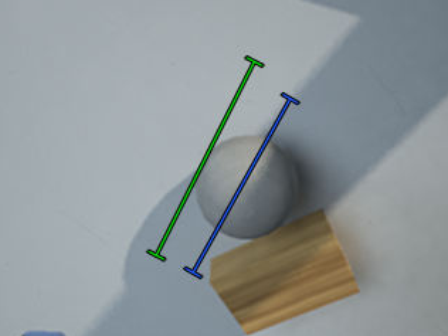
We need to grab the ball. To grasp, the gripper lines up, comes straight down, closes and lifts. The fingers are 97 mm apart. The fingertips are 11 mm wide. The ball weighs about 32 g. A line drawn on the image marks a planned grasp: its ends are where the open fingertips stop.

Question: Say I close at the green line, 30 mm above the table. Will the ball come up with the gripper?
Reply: No.
